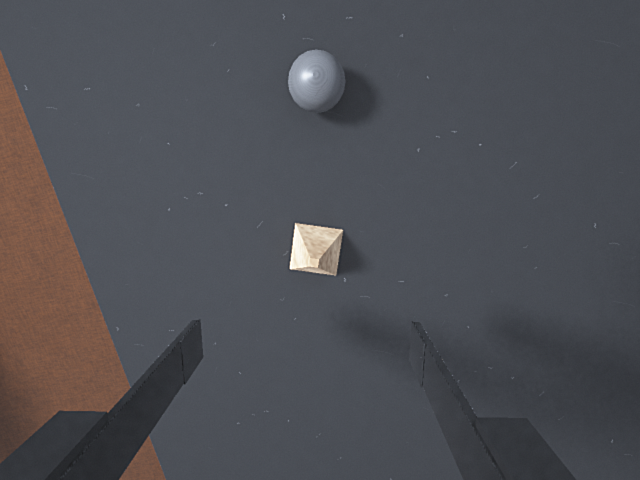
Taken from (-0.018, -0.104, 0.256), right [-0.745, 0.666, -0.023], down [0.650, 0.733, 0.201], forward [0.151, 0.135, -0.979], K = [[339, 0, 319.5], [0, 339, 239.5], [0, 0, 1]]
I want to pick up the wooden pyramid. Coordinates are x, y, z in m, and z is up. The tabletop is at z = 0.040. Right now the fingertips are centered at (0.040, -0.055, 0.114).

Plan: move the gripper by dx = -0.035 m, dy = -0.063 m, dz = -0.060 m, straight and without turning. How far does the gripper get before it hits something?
All the way

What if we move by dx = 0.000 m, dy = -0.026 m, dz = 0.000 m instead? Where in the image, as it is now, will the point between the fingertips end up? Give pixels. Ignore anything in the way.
(265, 298)

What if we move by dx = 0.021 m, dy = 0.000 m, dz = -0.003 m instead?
(272, 363)
